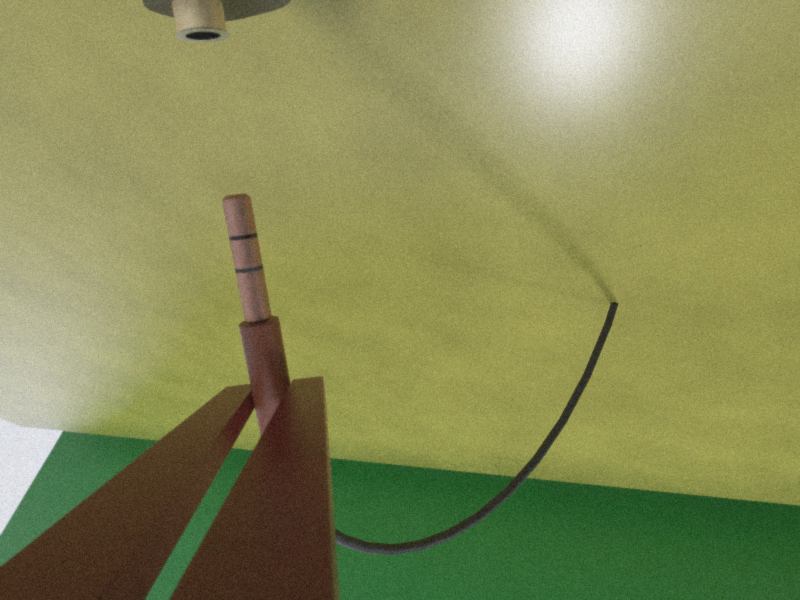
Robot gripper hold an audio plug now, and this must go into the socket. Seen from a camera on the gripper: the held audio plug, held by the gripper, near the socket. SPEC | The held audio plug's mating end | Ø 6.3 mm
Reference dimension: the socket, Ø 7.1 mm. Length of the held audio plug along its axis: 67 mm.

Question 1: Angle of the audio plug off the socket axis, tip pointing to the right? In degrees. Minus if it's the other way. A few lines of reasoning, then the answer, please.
Tip at [235, 194]
50 mm back along its center line: [273, 398]
If it were straight, that would be at [270, 396]
The difference has a component of 2.0 px to the right
At about 4.16 px/mm, that's 2.0 / 4.16 = 0.5 mm
Its back end leans asin(0.5 / 50) = 1° that way, so its tip points to the left
Final answer: -1
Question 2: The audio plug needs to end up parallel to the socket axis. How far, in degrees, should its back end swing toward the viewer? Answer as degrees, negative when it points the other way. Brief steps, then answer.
If it were straight, the audio plug would be seen about 92° from end-on
It's seen about 90° from end-on
Its back end leans 92 - 90 = 2° toward the viewer, so its tip points away from the viewer
Final answer: -2
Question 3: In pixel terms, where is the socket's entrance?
[203, 35]
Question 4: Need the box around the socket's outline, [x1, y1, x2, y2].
[185, 31, 220, 39]
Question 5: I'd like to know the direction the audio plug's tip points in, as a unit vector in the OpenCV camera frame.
[-0.11, -0.96, -0.24]
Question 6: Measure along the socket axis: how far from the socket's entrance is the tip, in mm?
32.7 mm
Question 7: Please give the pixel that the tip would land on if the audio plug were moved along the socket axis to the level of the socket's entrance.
[207, 36]
